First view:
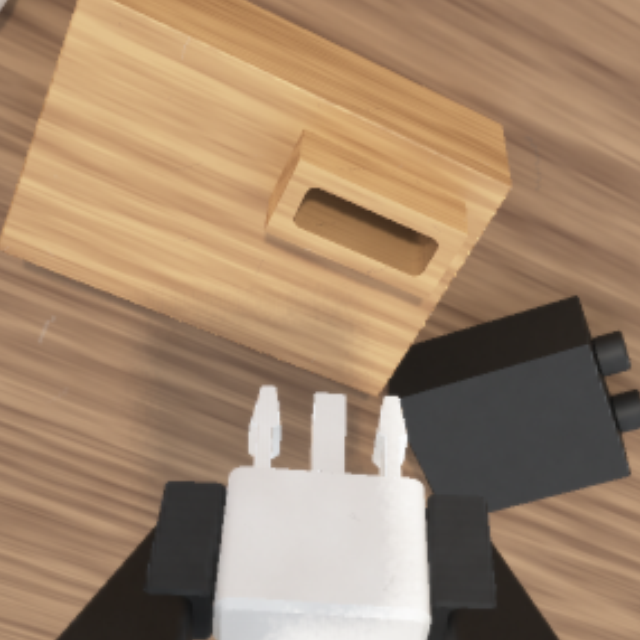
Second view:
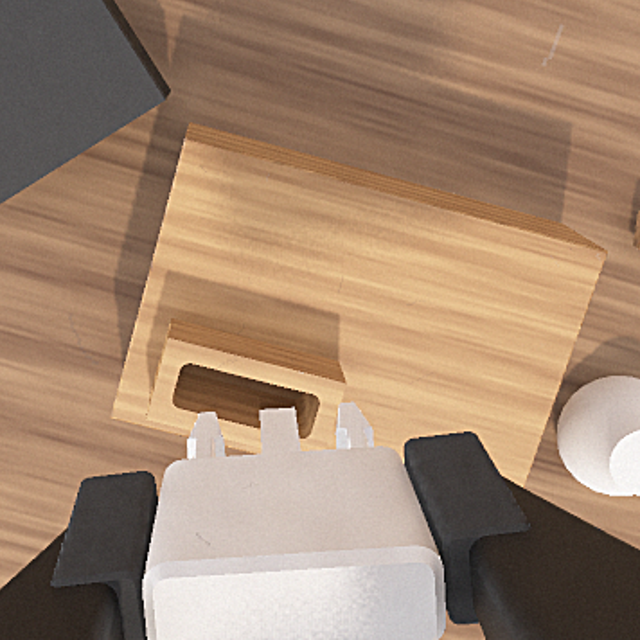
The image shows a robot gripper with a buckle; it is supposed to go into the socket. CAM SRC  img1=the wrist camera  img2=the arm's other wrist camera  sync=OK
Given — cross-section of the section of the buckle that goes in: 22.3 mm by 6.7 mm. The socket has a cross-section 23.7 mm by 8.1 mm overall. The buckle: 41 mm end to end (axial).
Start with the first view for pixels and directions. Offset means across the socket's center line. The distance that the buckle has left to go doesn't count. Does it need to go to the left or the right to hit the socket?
right

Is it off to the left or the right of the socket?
left

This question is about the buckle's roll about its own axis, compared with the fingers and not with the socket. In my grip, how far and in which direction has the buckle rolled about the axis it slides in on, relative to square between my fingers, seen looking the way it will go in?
3° clockwise

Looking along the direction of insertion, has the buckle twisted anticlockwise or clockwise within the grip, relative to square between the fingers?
clockwise

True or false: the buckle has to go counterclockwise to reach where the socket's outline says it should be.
False.

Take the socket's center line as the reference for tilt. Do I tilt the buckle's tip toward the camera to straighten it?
No.

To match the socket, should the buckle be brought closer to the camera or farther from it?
Closer
